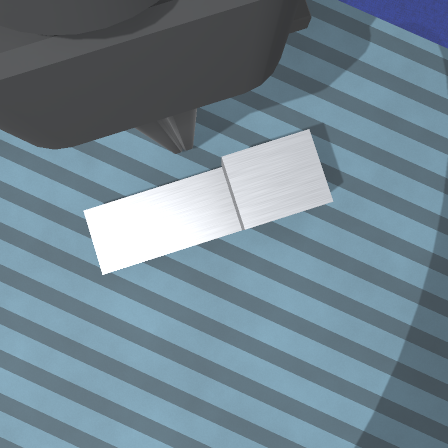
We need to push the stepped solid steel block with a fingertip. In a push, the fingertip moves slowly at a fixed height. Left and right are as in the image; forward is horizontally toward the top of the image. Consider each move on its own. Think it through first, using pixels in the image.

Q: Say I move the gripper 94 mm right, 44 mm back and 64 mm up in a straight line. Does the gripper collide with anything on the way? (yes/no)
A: Path of the gripper's tip: (181, 143) to (364, 193)
Height above the table: 7 mm to 71 mm
After 31 mm, a finger hits the stepped solid steel block at (229, 154).
Answer: yes

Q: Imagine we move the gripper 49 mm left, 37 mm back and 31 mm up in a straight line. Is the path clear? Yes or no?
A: Path of the gripper's tip: (181, 143) to (88, 189)
Height above the table: 7 mm to 38 mm
Nothing is in the way.
Answer: Yes
